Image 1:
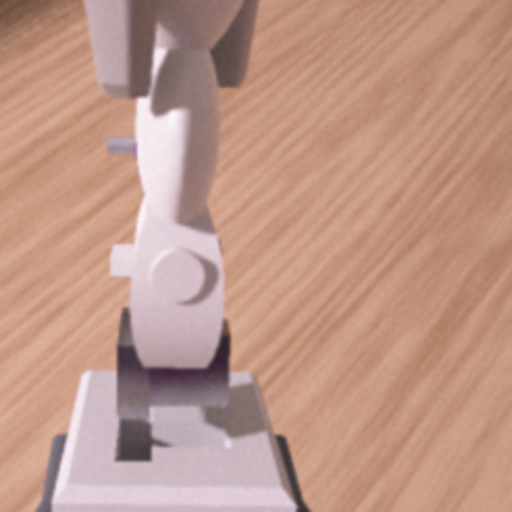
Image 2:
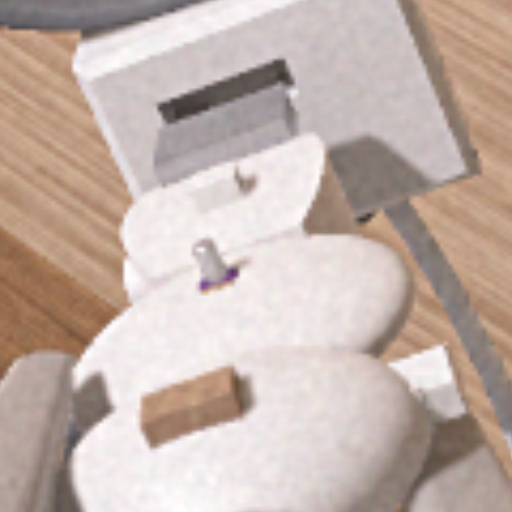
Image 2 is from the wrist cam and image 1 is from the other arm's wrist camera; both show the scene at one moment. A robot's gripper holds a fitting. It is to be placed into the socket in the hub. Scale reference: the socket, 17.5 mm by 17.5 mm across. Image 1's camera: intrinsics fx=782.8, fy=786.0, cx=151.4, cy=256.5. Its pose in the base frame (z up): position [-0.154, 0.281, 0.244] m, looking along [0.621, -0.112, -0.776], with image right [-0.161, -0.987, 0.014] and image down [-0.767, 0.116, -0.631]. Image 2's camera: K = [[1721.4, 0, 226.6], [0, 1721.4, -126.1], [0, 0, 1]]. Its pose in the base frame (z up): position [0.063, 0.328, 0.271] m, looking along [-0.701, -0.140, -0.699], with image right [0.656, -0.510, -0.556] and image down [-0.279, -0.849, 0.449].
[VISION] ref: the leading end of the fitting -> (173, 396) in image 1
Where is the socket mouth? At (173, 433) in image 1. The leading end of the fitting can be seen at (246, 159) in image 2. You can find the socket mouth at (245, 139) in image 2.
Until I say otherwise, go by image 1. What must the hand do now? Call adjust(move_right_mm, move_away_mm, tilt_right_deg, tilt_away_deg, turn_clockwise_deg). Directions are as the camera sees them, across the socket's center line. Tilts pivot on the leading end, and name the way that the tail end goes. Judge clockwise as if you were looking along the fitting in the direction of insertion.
adjust(0.1, -0.2, 0, 0, 0)
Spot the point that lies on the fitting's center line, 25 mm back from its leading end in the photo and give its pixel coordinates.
(175, 239)
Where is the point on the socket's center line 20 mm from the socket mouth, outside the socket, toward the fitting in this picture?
(175, 312)
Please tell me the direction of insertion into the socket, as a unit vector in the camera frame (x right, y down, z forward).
[-0.01, 0.97, 0.26]
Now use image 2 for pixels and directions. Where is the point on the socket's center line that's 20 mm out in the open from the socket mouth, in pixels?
(243, 212)
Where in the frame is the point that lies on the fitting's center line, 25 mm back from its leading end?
(242, 259)
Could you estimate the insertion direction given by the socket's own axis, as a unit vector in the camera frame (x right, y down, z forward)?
[0.02, -0.28, 0.96]
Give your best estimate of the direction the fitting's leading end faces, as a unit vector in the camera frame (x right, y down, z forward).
[0.03, -0.28, 0.96]
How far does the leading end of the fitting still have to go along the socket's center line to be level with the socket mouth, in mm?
6.3 mm
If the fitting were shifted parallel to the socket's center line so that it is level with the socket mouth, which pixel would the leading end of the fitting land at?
(246, 138)
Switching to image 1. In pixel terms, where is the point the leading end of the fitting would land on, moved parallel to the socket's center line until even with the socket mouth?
(172, 433)
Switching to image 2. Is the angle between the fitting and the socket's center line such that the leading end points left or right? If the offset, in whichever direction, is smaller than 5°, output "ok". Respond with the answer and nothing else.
ok
